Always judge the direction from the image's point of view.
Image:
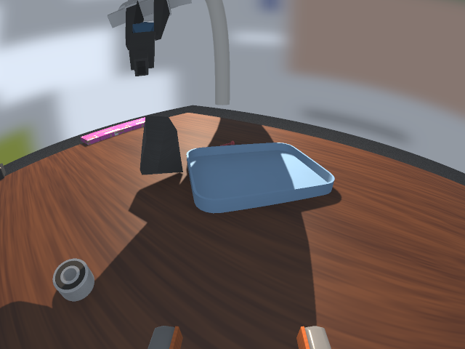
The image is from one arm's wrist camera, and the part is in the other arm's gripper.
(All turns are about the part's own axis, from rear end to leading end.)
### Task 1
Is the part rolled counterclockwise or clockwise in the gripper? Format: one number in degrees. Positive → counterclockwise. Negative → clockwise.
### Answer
-16
